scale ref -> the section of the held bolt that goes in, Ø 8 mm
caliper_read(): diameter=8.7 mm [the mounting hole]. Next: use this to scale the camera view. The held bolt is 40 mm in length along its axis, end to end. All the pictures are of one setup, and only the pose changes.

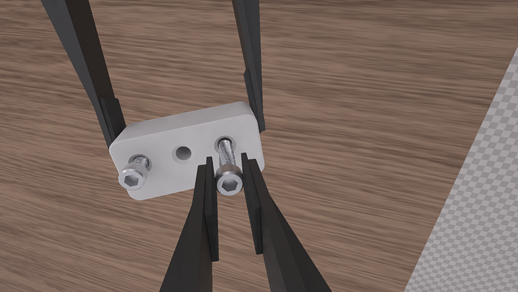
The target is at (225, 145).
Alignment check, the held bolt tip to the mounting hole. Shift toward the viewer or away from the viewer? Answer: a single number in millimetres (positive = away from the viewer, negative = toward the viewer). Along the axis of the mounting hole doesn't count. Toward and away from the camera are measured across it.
0.0
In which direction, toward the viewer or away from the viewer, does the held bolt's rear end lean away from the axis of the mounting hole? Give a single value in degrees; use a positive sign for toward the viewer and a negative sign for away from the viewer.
0
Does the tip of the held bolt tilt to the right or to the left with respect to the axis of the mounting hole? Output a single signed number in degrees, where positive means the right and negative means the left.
0

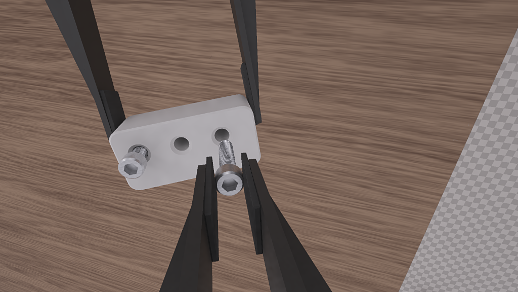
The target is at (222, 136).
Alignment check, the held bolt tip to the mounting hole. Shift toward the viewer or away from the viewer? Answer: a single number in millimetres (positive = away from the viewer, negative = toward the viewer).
-3.1
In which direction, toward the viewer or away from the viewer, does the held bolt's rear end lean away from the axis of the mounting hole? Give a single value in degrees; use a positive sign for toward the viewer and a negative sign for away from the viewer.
0
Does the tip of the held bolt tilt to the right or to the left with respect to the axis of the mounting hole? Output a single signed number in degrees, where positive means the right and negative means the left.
0

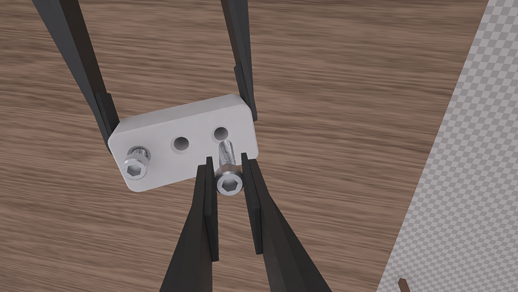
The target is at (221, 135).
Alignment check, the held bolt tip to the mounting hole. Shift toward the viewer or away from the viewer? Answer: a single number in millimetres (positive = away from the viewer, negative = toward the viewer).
-2.8
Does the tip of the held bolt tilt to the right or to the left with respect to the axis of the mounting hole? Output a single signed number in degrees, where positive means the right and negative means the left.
+5

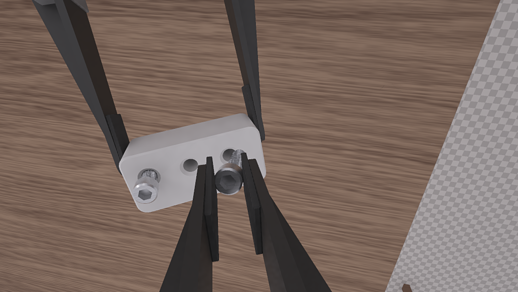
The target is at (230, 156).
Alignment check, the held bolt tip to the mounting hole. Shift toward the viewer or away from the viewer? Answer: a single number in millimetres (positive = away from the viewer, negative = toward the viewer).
+2.3
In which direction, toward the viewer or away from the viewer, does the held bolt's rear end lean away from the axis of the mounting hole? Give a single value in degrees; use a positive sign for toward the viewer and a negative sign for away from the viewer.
+15
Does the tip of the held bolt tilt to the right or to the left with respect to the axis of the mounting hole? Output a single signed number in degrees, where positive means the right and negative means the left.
+13

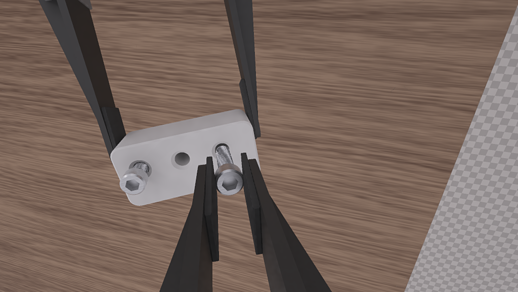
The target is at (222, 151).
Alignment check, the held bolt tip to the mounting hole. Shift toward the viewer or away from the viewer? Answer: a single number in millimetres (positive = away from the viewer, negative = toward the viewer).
+1.8
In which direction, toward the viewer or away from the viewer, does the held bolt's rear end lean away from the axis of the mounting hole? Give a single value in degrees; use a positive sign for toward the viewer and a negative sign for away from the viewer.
+3
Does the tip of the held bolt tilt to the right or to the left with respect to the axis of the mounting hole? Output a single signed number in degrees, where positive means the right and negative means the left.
-2

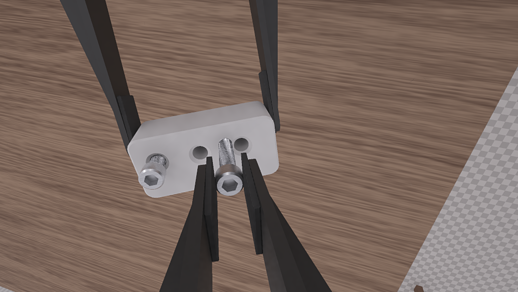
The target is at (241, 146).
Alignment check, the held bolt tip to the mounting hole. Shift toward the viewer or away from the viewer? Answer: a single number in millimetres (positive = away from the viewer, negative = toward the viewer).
+3.0
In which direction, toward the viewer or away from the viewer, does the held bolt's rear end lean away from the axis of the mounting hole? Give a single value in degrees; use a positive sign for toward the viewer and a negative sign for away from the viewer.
0
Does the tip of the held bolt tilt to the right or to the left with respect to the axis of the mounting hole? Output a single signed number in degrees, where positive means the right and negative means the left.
0

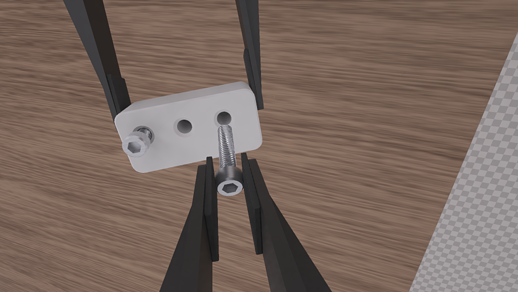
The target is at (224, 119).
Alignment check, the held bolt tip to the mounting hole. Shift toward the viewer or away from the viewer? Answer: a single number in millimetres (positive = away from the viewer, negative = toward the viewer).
-1.5
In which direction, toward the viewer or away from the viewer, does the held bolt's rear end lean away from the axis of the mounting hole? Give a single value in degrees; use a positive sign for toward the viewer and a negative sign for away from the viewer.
-20
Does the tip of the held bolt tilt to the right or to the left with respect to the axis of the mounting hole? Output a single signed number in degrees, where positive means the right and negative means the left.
-1

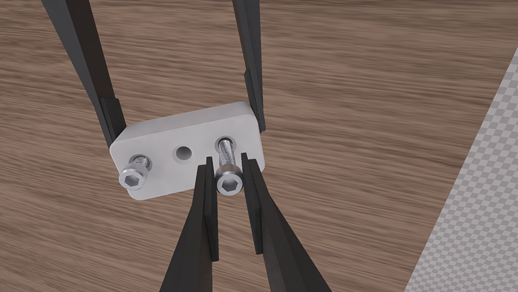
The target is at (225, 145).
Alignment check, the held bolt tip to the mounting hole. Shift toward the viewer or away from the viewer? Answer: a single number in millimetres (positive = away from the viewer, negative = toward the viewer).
0.0
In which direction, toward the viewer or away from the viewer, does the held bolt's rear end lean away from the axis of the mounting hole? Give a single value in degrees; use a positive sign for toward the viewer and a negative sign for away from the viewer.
0
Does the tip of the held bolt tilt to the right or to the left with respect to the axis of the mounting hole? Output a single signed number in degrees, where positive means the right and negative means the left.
0
